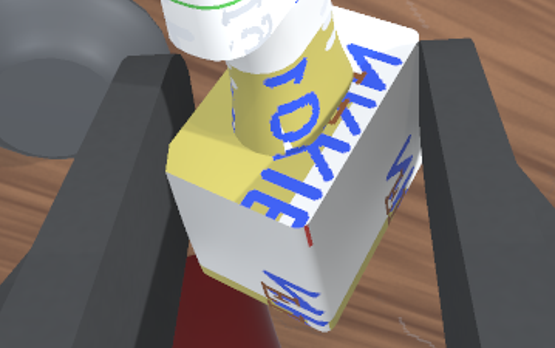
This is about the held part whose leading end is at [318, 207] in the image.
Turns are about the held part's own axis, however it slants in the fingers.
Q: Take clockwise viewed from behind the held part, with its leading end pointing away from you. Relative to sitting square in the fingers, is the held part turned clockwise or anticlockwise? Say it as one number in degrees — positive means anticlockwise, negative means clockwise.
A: -29
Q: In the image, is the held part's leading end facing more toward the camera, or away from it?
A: Away
